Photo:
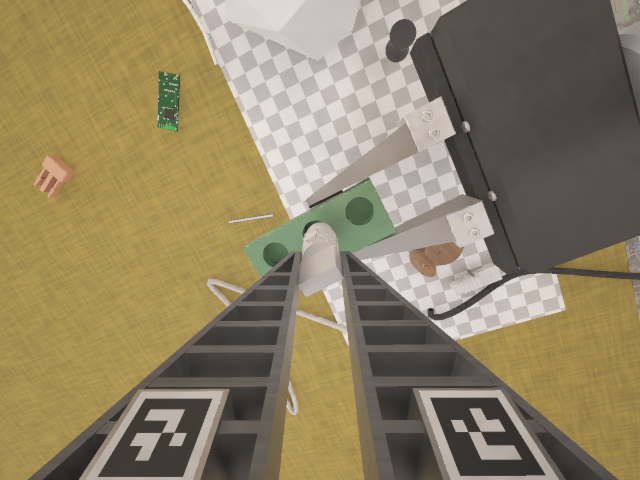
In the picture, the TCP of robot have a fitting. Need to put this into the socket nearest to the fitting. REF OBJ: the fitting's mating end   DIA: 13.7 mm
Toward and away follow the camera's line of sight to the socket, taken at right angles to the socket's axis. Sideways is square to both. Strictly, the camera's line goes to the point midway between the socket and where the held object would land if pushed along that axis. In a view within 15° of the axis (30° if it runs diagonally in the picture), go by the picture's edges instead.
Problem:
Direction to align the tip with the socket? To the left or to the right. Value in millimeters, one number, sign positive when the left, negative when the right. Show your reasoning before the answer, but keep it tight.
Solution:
Tip at [320, 234], socket at [316, 234]
Gap along the axis ≈ 1.3 mm
Pushed straight in, it lands at [320, 234]
Its miss has a component of 4.1 px to the right
Scale that way ≈ 1.97 px/mm
Offset = 4.1 / 1.97 = 2.1 mm
Answer: 2.1
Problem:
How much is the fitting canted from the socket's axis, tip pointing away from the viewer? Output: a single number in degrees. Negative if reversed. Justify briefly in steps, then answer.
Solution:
Tip at [320, 234]
30 mm back along its center line: [320, 263]
If it were straight, that would be at [313, 252]
The difference has a component of 7.3 px away from the viewer
At about 2.33 px/mm, that's 7.3 / 2.33 = 3.1 mm
Its rear end leans asin(3.1 / 30) = 6° that way, so its tip points toward the viewer
Answer: -6
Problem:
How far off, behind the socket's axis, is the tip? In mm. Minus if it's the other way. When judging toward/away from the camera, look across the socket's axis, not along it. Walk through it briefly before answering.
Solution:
Tip at [320, 234], socket at [316, 234]
Gap along the axis ≈ 1.3 mm
Pushed straight in, it lands at [320, 234]
Its miss has a component of 1.7 px toward the viewer
Scale that way ≈ 1.9 px/mm
Offset = 1.7 / 1.9 = 0.9 mm
Answer: -0.9
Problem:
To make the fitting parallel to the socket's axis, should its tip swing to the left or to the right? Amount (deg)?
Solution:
right, 8°
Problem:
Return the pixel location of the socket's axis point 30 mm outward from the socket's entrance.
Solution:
[308, 251]
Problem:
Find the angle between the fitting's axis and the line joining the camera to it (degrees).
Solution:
23°
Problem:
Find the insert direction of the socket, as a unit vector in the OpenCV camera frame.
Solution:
[0.10, -0.26, 0.96]
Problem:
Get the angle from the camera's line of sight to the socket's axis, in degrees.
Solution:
15°
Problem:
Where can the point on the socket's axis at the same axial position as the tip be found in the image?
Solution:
[315, 234]
